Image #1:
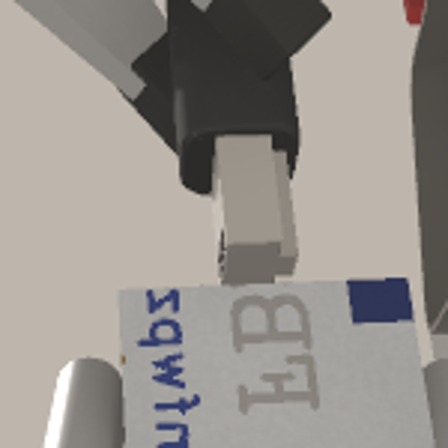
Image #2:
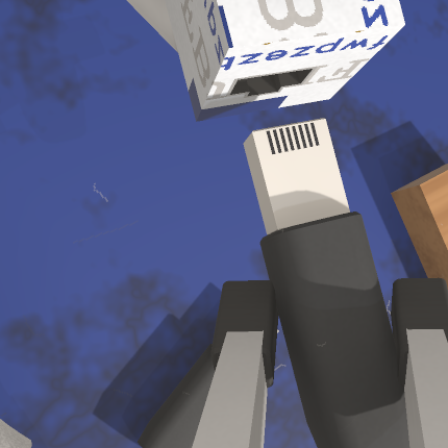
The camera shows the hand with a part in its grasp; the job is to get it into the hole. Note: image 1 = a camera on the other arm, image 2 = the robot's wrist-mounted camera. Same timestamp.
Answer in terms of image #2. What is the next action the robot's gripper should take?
It's lined up and straight, so slide it straight in.
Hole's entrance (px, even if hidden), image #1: (257, 324)
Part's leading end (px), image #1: (250, 268)
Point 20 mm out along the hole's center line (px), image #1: (242, 181)
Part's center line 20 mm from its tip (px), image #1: (236, 131)
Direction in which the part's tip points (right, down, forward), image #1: [0.08, 0.93, -0.36]
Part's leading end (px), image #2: (283, 129)
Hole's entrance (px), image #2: (270, 81)
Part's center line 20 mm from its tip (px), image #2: (316, 256)
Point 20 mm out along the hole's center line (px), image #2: (303, 208)
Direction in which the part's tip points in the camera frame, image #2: [-0.25, -0.97, 0.00]
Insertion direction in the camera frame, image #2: [-0.25, -0.97, 0.00]
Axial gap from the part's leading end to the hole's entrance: 8 mm
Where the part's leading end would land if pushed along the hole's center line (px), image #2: (270, 81)
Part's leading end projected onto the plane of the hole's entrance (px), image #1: (256, 324)
